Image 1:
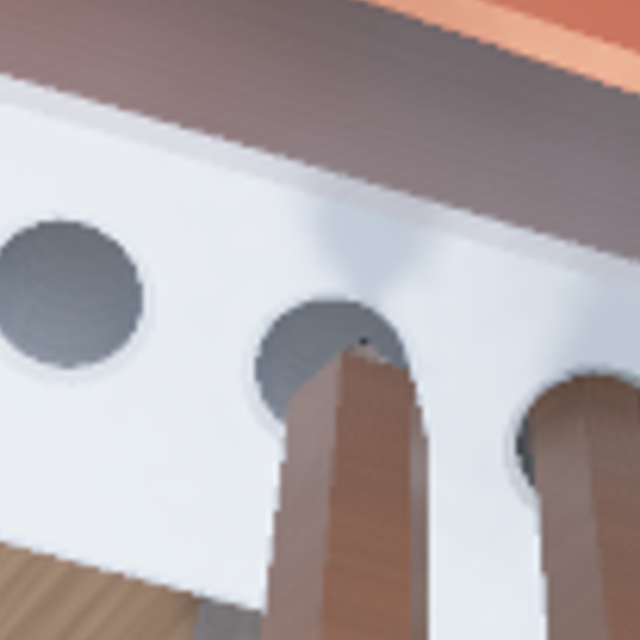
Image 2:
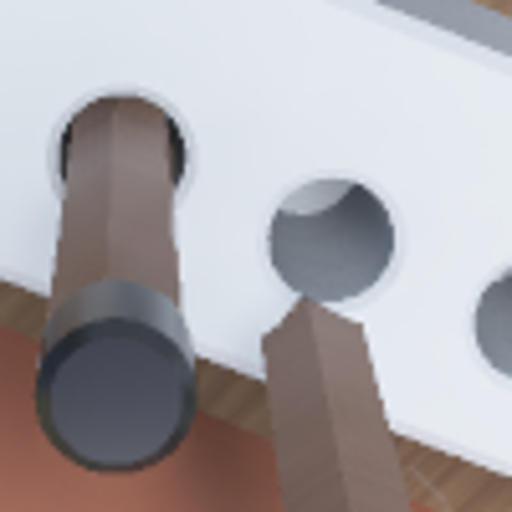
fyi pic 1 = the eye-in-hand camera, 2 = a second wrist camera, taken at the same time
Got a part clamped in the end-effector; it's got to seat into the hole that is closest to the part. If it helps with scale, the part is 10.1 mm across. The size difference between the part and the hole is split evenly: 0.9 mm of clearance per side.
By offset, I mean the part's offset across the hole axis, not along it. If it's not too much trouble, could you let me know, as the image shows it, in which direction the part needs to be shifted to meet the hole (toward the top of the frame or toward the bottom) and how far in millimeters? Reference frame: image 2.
Toward the top of the frame, 4.3 mm

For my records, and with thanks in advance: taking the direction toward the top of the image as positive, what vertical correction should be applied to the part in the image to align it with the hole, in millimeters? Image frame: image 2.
+4.3 mm

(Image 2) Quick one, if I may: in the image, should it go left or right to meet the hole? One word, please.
right

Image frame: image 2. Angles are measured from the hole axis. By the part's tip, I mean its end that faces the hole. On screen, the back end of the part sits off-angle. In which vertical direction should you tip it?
Up

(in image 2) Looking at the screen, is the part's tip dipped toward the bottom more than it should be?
No
